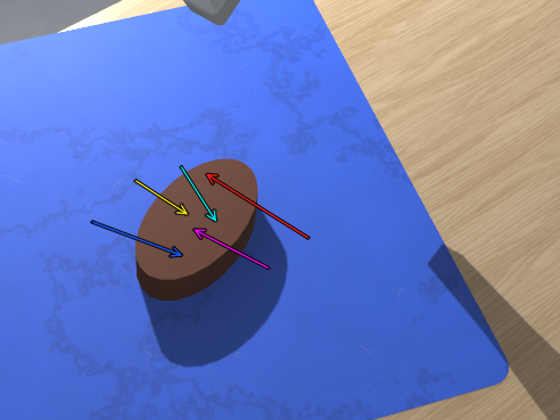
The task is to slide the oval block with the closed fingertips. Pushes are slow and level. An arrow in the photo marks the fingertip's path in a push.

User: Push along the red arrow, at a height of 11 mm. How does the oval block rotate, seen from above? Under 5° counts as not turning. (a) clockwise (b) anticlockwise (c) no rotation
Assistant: b
